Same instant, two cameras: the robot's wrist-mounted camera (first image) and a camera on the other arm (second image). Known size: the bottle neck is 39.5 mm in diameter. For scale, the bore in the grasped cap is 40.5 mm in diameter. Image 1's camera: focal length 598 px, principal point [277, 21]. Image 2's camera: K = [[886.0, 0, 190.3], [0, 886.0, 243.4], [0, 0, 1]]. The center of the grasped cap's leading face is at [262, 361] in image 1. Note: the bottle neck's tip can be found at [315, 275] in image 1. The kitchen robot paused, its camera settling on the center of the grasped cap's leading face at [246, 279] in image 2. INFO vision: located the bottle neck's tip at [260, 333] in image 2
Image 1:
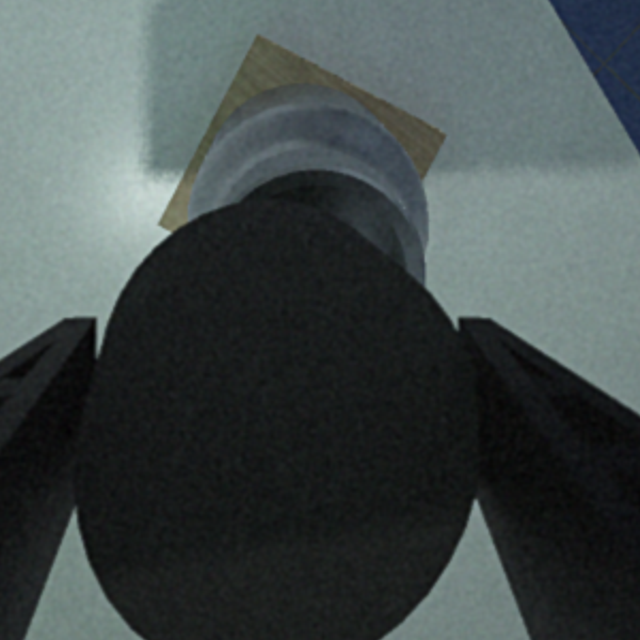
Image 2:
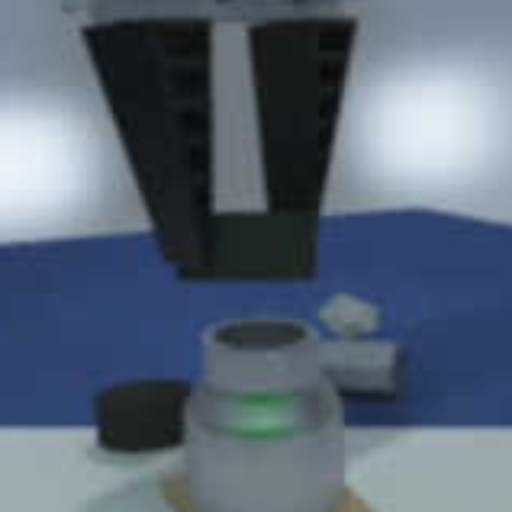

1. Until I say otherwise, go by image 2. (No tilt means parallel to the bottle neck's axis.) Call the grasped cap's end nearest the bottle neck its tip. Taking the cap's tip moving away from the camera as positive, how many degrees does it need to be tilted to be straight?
12.1°
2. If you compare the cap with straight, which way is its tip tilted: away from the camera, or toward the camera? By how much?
Toward the camera, 12.1 degrees
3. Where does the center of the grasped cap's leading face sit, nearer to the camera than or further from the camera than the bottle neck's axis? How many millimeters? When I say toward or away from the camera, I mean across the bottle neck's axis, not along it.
9 mm nearer
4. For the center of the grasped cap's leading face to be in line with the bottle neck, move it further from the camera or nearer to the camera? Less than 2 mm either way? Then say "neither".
Further
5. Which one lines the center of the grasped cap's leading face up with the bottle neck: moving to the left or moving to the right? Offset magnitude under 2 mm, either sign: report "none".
Right
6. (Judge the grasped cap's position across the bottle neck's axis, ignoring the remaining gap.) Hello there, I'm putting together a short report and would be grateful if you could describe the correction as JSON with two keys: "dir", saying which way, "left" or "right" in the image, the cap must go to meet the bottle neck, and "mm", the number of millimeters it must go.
{"dir": "right", "mm": 4}
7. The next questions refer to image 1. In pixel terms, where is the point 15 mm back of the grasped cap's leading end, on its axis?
[281, 419]
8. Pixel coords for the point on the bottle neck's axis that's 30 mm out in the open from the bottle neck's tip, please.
[330, 380]
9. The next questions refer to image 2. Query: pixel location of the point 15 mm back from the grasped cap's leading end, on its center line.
[245, 232]
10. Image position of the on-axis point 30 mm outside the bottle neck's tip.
[256, 245]
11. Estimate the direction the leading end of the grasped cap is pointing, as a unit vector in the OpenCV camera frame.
[0.01, 1.00, -0.01]
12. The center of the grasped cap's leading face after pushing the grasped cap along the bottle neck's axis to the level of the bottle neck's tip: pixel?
[249, 342]
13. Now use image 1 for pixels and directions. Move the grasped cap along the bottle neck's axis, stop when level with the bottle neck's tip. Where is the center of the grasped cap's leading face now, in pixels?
[265, 292]
